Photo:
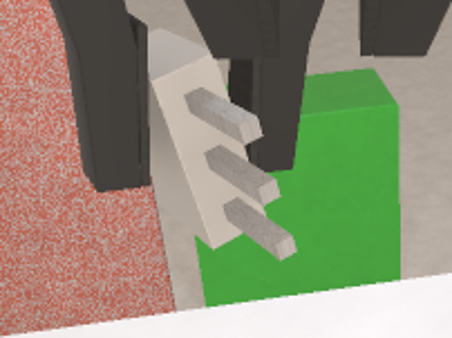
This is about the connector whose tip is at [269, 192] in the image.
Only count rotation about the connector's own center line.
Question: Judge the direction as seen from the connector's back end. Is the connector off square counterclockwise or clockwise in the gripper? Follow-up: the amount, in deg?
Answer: clockwise, 19 deg
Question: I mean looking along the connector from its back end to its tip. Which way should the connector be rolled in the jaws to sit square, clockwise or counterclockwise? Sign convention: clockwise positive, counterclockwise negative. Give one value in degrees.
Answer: -19
